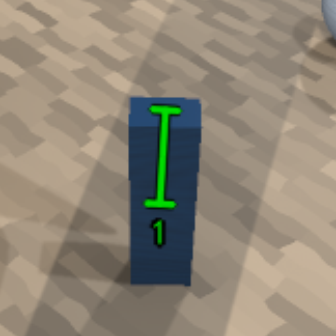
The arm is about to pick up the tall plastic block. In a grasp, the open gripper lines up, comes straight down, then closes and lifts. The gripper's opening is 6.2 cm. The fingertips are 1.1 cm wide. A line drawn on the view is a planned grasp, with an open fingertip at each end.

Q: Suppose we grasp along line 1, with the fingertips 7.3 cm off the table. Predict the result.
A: It's held firmly, and lifts cleanly.
